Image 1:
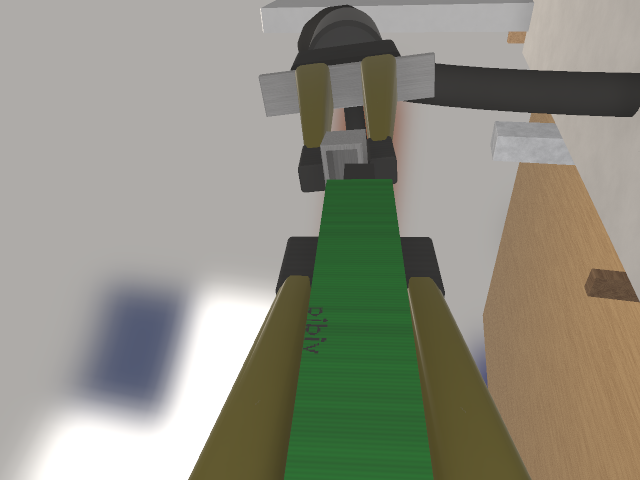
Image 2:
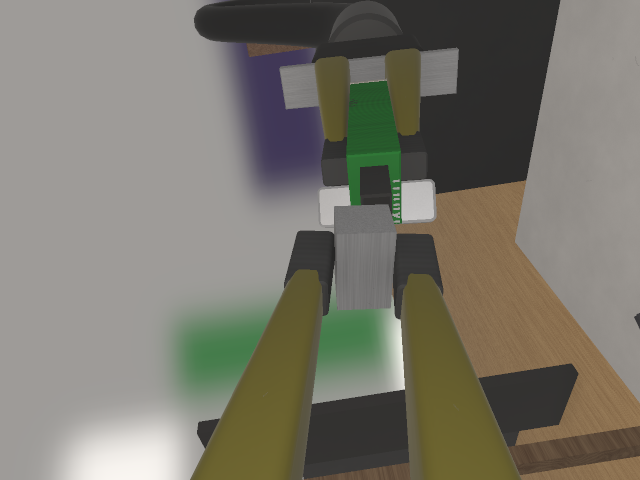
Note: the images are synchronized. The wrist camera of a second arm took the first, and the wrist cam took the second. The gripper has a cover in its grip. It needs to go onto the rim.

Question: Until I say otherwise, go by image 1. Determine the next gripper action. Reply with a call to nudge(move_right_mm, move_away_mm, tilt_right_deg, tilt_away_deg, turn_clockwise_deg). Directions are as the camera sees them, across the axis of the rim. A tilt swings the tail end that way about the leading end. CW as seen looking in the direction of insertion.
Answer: nudge(4.7, -1.4, -5, 0, -5)
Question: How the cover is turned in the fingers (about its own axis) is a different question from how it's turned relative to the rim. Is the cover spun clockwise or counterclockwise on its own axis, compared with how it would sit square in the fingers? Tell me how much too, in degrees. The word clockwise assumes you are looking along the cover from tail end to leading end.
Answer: 0.0°
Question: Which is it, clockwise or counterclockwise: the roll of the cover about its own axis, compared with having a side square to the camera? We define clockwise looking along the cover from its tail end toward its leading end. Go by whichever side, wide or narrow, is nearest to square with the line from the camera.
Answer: Clockwise
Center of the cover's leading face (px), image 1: (344, 177)
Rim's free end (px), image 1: (359, 190)
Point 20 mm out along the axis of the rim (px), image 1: (359, 162)
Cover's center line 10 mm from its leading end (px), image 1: (347, 164)
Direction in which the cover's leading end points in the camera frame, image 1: [-0.17, 0.56, -0.81]
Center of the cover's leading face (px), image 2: (359, 242)
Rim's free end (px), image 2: (377, 221)
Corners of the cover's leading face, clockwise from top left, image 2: (333, 205), (388, 203), (383, 275), (334, 277)
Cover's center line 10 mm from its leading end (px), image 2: (364, 266)
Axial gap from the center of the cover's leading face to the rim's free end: 11 mm
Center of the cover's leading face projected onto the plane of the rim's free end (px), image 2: (359, 219)
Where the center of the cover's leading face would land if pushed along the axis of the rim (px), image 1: (343, 194)
